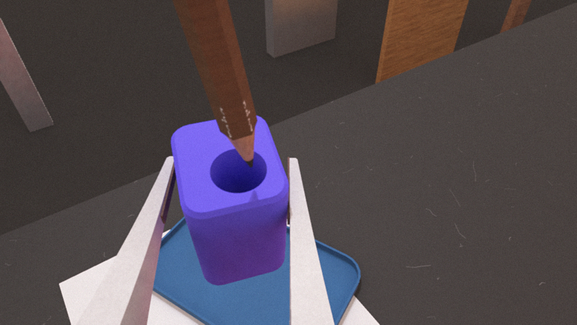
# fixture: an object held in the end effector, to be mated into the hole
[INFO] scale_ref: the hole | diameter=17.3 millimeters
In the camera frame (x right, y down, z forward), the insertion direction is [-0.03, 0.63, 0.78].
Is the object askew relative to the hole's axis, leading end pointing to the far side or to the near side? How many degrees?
Near side, 1°

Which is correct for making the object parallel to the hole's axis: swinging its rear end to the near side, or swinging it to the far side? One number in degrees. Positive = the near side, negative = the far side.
1

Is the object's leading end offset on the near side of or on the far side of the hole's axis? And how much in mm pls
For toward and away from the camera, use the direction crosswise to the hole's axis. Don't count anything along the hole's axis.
Near side, 3.5 mm

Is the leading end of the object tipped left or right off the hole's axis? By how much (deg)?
Right, 9°

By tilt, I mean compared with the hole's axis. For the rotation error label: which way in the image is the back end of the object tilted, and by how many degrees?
Left, 9°

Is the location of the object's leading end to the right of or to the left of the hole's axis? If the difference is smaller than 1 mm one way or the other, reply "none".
Right

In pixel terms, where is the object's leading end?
(251, 166)

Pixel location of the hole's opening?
(238, 169)

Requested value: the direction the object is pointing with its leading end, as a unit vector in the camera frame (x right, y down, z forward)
[0.12, 0.63, 0.77]

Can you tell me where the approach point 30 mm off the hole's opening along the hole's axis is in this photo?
(230, 94)

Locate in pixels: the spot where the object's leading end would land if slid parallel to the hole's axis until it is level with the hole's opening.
(251, 177)

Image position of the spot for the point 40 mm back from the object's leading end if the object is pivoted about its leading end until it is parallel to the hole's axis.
(243, 47)
